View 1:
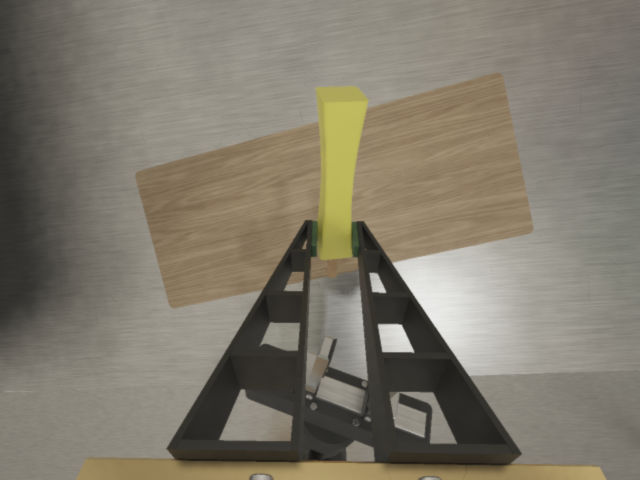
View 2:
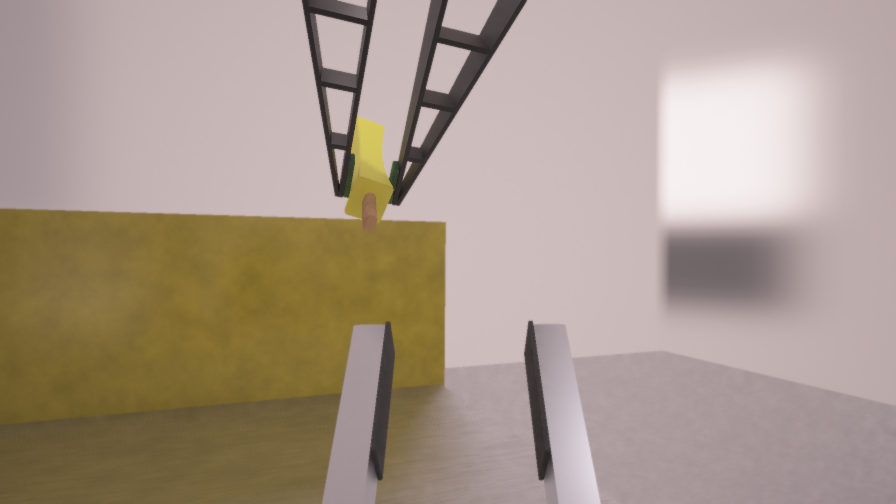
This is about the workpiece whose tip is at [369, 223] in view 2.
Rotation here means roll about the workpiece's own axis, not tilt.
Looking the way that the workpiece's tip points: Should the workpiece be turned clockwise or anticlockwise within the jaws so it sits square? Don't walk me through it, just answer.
Clockwise

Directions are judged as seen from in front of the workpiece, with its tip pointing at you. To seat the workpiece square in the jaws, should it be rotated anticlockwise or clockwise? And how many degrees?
10° anticlockwise

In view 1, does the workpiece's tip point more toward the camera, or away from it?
Away
